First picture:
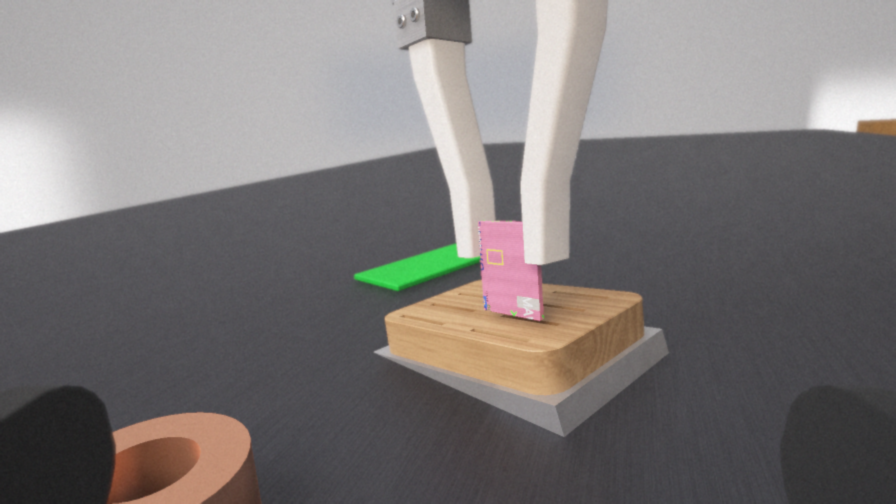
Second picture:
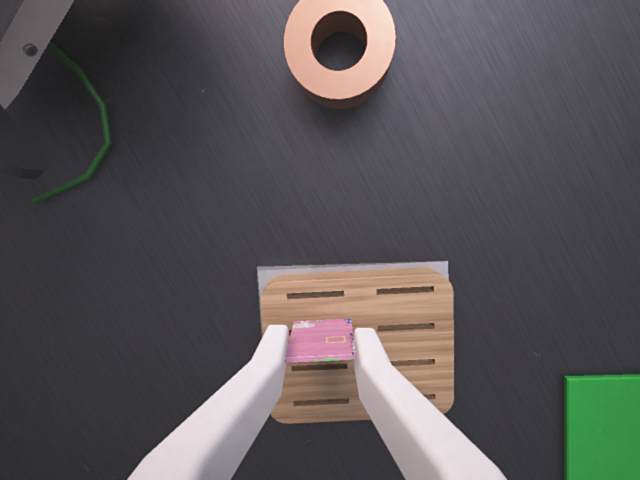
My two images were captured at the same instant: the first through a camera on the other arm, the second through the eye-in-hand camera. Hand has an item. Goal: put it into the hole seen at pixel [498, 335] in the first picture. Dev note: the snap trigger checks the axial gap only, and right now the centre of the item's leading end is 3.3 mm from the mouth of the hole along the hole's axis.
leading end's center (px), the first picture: (512, 314)
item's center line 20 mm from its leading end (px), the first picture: (509, 257)
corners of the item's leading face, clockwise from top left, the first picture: (484, 310), (488, 308), (543, 319), (540, 321)
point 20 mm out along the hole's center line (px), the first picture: (491, 275)
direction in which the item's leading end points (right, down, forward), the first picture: [0.08, 0.98, 0.18]
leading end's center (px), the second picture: (322, 322)
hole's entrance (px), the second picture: (315, 294)
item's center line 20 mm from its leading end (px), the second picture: (321, 343)
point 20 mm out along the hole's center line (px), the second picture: (314, 310)
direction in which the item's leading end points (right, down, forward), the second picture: [0.03, -0.16, 0.99]
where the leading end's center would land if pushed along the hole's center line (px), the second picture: (322, 319)
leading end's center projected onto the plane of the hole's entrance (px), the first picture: (513, 323)
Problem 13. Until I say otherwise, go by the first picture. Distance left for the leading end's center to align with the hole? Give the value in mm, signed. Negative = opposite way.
5.4
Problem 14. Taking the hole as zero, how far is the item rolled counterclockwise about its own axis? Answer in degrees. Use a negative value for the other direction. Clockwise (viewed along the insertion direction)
1
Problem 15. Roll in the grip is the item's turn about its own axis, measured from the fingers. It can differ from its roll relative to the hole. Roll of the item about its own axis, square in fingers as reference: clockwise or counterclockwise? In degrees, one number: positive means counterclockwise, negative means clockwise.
6
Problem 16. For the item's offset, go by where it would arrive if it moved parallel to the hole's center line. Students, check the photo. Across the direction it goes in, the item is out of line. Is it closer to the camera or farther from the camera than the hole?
Farther
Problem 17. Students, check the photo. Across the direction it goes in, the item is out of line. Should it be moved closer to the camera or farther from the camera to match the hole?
Closer
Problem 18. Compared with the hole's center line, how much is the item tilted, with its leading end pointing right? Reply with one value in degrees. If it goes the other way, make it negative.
-3
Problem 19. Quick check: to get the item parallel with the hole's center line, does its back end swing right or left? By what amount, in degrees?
left, 3 degrees
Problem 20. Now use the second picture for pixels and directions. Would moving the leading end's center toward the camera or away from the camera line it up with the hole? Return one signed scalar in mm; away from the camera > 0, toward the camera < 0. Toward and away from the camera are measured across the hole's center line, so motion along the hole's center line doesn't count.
-10.7
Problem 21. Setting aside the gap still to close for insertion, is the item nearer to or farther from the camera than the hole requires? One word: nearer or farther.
farther
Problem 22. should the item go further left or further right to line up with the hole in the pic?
further left
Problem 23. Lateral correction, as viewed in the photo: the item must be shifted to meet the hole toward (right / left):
Left
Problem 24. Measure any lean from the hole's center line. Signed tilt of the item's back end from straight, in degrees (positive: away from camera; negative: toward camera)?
+2°
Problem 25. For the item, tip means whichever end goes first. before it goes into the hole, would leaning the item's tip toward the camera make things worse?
yes
